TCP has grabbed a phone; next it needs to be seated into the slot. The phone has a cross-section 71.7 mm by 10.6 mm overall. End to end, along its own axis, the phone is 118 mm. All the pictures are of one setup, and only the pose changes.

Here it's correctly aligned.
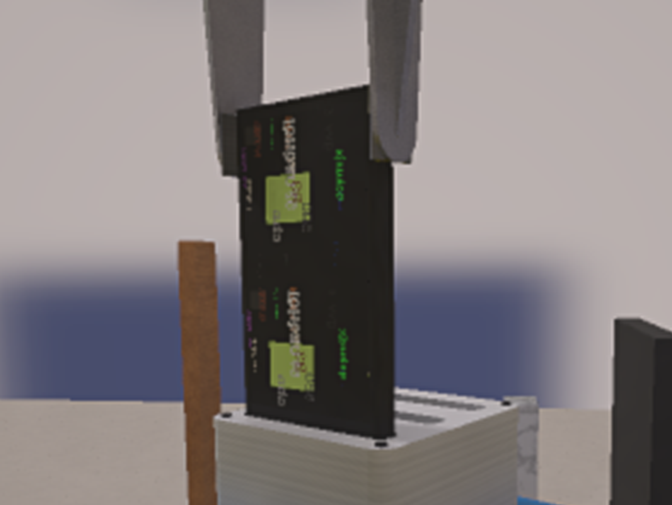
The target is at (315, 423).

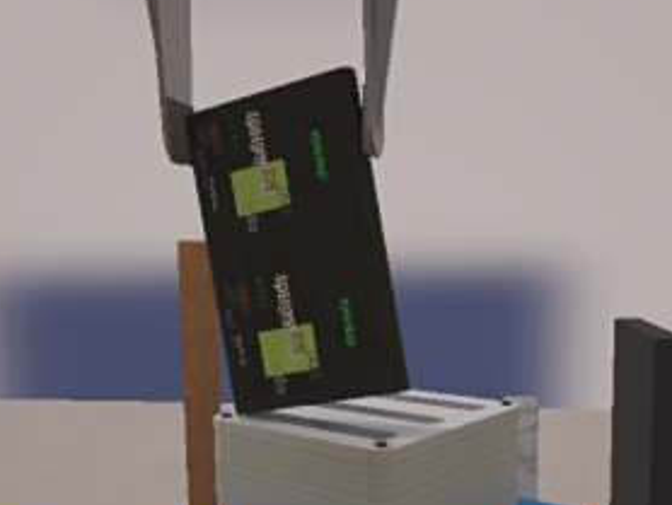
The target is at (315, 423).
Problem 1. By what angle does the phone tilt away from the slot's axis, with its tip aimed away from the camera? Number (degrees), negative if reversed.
-6

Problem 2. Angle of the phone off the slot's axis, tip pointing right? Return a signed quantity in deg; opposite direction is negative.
9
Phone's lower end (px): (320, 402)
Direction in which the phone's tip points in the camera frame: [0.17, 0.99, 0.02]

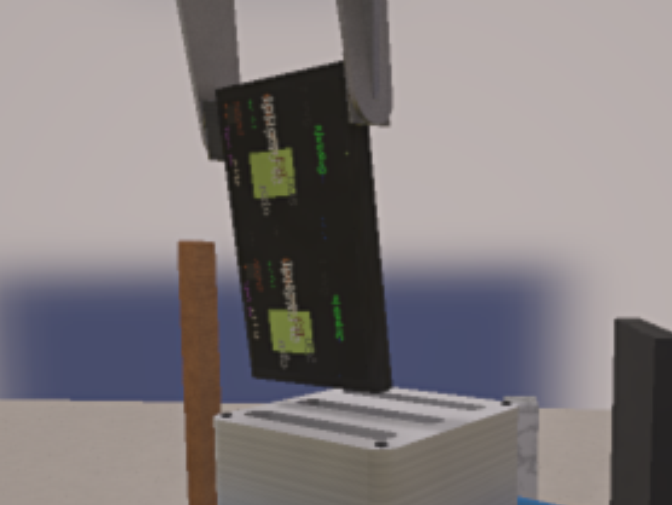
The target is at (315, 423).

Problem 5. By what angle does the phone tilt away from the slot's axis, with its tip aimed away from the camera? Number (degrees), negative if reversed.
5

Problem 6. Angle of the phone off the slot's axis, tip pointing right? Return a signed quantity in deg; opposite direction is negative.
5
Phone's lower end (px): (318, 382)
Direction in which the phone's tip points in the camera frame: [0.09, 0.97, 0.21]

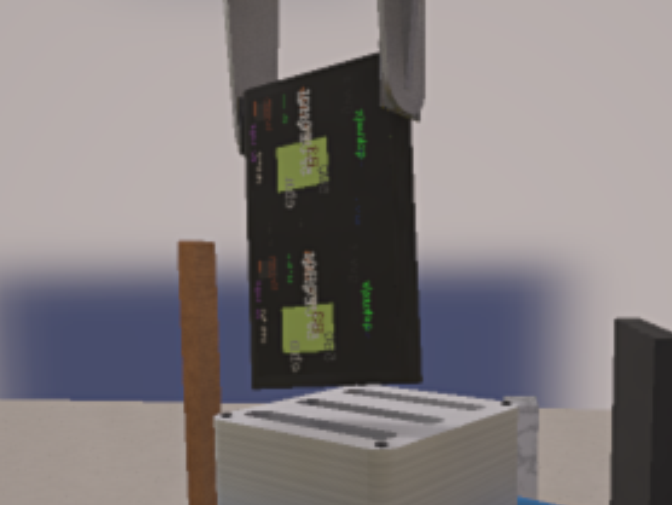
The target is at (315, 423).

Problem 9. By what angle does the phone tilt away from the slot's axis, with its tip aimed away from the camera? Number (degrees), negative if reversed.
-10

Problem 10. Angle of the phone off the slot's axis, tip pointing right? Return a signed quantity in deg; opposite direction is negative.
1
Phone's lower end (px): (332, 386)
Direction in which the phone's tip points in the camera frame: [0.04, 1.00, -0.06]

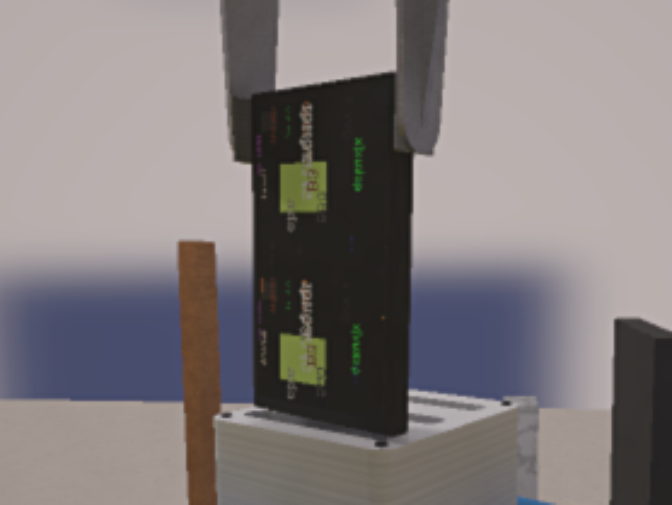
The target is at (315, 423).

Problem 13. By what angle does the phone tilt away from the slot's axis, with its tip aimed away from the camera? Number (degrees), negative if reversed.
1

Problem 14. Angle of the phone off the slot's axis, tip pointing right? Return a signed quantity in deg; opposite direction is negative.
-2
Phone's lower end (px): (325, 418)
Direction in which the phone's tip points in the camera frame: [-0.01, 0.99, 0.14]

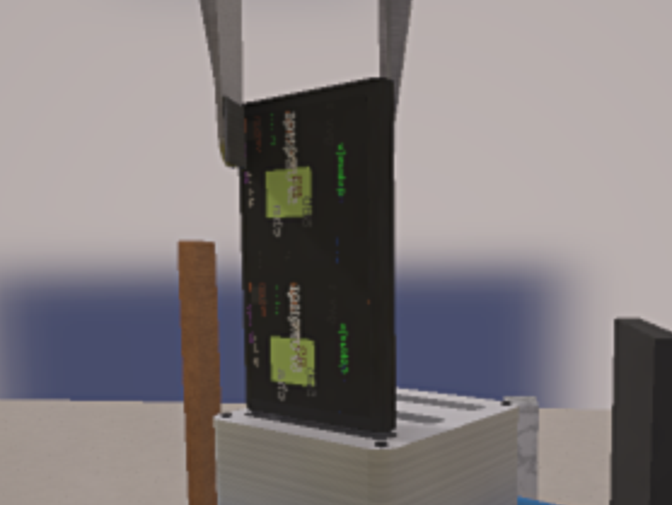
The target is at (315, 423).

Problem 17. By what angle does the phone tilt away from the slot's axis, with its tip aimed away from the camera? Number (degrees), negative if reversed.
0

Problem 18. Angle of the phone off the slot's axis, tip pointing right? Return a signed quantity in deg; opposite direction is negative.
0
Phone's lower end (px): (316, 418)
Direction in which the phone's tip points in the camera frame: [0.01, 0.99, 0.12]

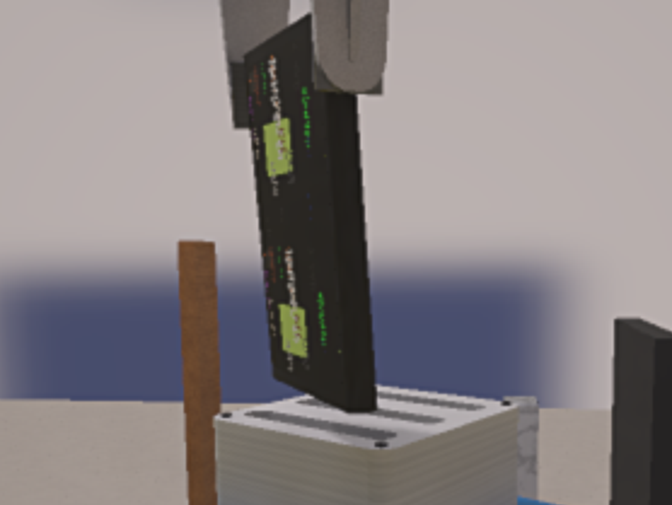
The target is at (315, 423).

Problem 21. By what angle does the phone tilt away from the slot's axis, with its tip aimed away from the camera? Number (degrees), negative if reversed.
3

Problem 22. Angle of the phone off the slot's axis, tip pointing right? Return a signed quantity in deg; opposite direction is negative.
3
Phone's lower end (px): (320, 392)
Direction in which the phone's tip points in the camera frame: [0.07, 0.98, 0.18]

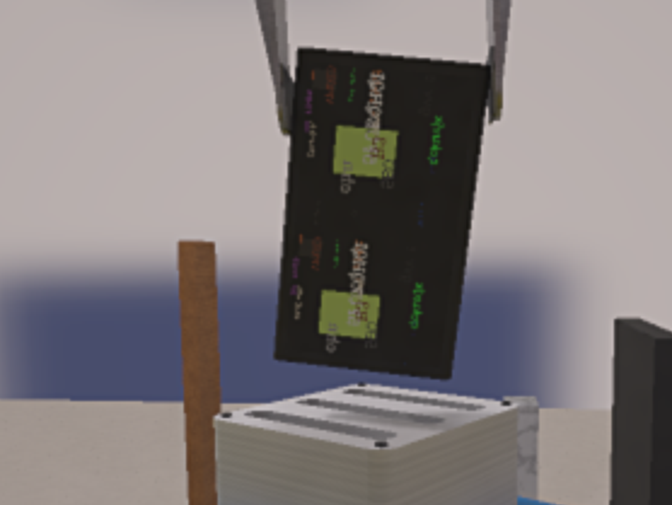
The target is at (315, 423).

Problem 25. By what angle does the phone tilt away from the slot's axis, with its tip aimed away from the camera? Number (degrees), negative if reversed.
6

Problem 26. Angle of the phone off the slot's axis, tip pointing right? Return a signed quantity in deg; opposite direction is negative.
-6
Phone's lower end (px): (362, 367)
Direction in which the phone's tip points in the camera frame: [-0.10, 0.97, 0.22]
